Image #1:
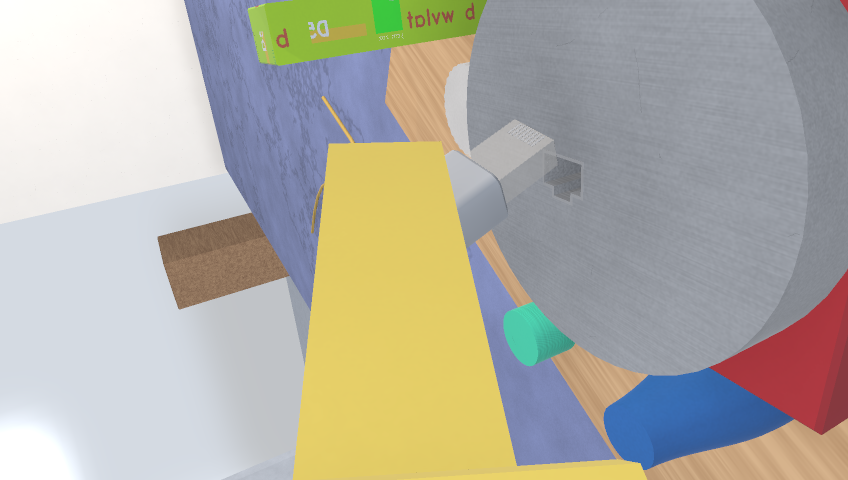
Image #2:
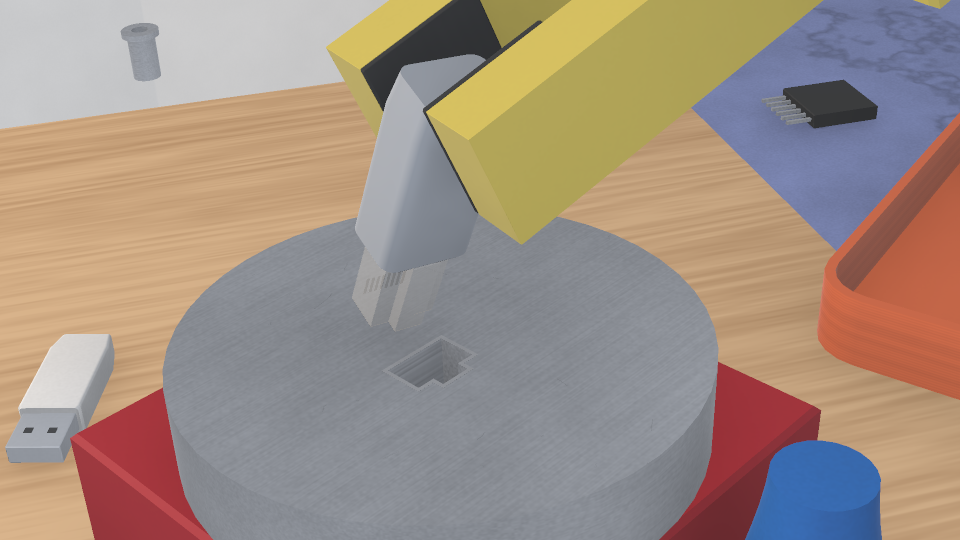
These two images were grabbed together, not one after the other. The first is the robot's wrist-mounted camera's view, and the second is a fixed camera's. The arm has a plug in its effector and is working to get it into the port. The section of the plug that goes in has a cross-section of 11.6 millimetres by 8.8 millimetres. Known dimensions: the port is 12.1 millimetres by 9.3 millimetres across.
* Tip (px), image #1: (536, 141)
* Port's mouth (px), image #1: (562, 174)
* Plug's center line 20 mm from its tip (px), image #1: (462, 196)
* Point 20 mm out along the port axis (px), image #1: (484, 196)
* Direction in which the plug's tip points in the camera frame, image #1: [0.78, -0.58, 0.21]
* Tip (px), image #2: (391, 304)
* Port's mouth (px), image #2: (430, 362)
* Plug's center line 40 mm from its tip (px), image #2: (446, 118)
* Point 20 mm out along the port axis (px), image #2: (423, 256)
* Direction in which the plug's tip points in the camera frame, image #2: [-0.24, 0.68, 0.69]
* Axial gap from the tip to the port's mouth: 7.1 mm
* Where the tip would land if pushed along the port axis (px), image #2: (394, 340)
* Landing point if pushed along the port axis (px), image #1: (564, 134)
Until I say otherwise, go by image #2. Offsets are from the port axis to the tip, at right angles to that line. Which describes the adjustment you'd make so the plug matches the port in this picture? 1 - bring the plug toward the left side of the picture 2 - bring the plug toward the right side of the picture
2
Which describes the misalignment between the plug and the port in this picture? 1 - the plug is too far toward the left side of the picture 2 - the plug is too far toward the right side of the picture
1
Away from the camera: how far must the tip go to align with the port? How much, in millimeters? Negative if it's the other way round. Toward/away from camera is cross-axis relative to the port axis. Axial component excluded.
-7.1
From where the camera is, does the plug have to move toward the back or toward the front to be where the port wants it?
front
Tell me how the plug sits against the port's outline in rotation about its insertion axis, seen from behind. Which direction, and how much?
Clockwise, 13 degrees
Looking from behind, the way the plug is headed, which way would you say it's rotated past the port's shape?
Clockwise.
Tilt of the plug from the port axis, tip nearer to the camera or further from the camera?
Further
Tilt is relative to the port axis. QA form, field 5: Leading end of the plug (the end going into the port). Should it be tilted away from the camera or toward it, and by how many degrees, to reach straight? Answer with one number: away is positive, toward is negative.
-15°
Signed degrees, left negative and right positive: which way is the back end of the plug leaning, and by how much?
+14°
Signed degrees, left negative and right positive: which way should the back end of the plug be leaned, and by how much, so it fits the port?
-14°
